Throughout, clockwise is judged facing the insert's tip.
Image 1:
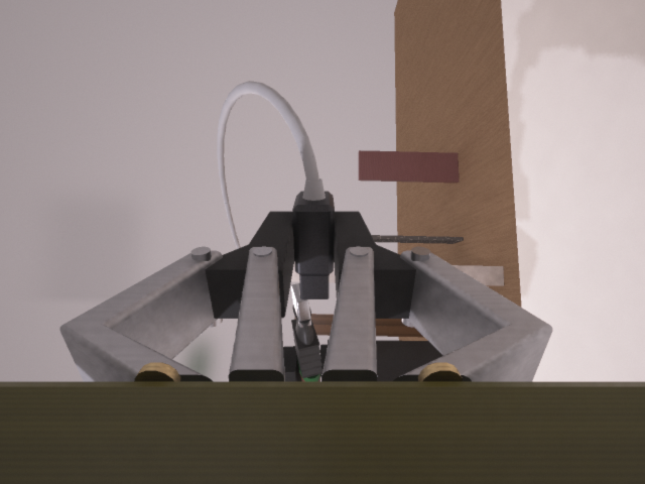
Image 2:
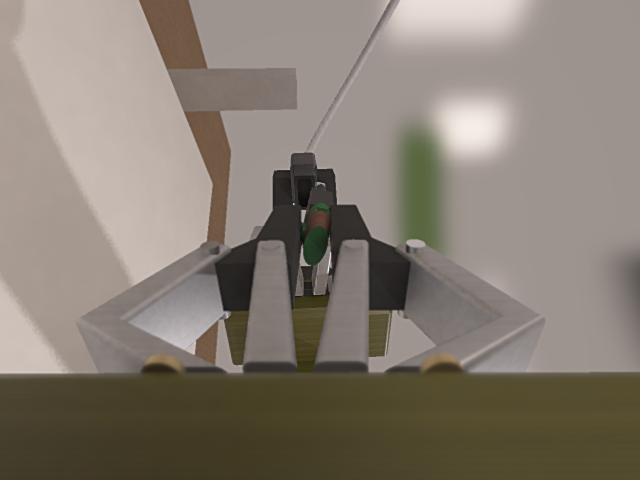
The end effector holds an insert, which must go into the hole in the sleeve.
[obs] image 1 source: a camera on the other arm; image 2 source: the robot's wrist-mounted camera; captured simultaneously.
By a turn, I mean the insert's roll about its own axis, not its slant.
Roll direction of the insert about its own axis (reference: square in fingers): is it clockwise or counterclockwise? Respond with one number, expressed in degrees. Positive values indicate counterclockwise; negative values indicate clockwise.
14
